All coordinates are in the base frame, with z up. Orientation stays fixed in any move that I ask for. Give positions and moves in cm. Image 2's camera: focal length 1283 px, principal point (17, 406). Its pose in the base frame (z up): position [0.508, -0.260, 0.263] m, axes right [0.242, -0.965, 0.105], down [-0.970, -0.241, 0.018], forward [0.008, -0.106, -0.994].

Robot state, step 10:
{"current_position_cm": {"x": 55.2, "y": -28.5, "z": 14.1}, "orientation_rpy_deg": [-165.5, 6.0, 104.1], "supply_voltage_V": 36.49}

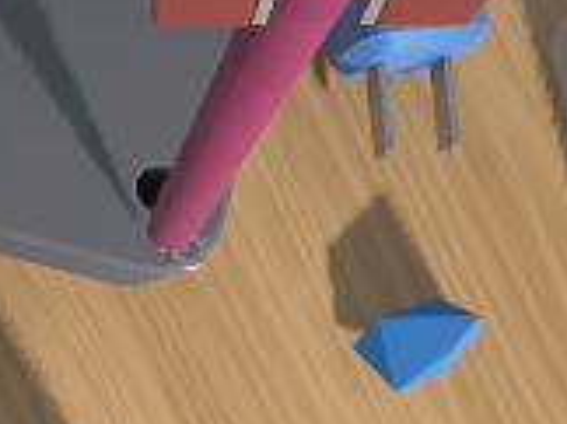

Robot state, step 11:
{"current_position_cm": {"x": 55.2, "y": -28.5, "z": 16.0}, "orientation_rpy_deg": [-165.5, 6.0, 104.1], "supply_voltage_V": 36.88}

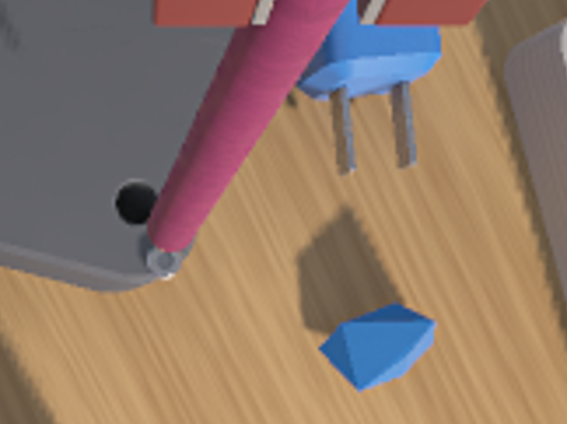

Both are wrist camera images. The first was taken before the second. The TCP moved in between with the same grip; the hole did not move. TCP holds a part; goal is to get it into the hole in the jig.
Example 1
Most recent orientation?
[-165.5, 6.0, 104.1]
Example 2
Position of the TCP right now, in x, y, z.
{"x": 55.2, "y": -28.5, "z": 16.0}
